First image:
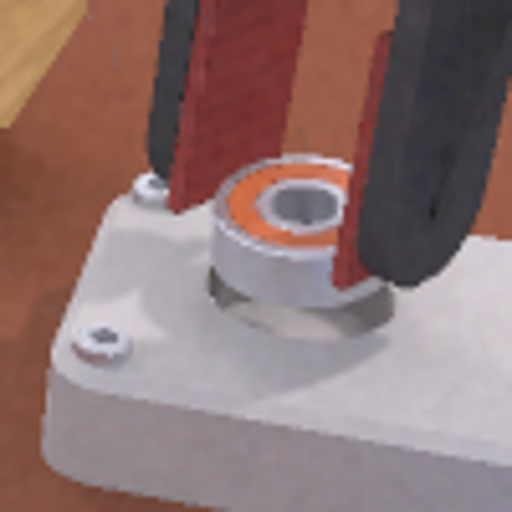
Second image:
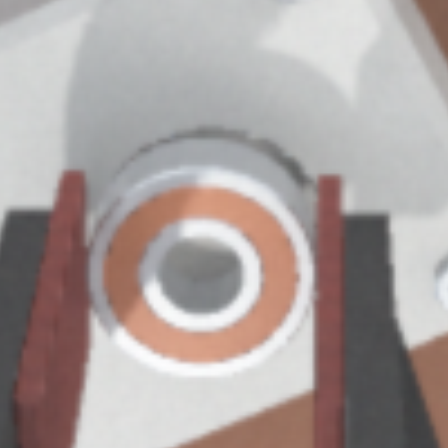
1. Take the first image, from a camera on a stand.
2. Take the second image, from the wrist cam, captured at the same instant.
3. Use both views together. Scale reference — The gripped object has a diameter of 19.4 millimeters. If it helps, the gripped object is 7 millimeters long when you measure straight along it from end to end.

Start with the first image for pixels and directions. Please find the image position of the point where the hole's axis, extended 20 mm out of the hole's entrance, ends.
(325, 128)
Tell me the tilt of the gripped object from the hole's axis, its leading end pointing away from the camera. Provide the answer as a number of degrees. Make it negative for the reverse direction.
5
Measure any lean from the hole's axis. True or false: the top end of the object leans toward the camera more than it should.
True
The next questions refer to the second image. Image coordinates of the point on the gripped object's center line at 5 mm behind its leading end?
(201, 267)
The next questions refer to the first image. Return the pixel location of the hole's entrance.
(302, 291)
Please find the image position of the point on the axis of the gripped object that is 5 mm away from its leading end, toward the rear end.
(304, 217)
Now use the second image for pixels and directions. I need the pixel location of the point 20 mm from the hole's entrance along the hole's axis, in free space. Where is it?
(202, 360)
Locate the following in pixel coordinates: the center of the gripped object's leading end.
(204, 241)
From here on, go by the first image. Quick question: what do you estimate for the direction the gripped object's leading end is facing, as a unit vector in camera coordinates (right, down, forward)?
[0.07, 0.81, 0.58]
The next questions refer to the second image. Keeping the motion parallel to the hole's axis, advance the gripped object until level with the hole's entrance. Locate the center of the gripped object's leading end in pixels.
(206, 209)
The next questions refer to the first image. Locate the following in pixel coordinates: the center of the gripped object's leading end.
(302, 256)
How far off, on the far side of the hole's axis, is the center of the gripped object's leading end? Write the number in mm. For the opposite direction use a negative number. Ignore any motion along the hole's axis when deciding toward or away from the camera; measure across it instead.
-2.0
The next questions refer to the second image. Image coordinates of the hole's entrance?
(213, 228)
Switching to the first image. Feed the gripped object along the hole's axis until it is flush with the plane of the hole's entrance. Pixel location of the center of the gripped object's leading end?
(295, 299)
